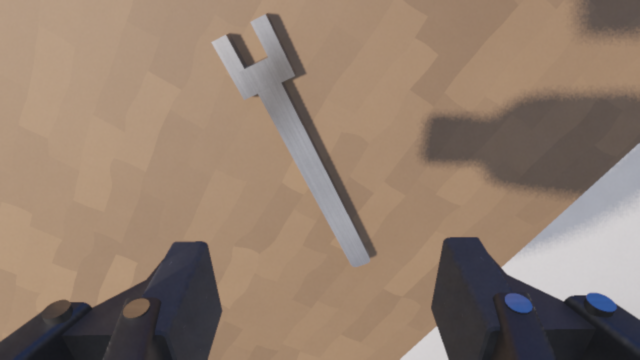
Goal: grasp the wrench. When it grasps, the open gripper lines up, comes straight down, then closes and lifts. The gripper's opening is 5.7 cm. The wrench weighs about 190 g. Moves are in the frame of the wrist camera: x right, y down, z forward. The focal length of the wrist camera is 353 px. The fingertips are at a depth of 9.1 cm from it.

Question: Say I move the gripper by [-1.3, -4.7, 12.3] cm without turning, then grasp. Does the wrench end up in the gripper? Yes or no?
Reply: Yes

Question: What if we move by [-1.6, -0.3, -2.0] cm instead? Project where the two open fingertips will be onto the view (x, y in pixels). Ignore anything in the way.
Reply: [109, 293] and [390, 289]

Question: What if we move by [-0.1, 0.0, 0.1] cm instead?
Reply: [215, 277] and [431, 274]

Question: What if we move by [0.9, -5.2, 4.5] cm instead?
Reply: [272, 110] and [420, 108]

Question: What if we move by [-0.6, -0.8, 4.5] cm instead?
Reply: [234, 226] and [381, 223]

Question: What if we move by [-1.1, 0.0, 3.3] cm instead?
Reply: [213, 252] and [374, 249]

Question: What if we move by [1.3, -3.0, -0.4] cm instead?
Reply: [265, 162] and [495, 158]

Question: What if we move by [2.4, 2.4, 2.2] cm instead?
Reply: [311, 333] and [488, 330]
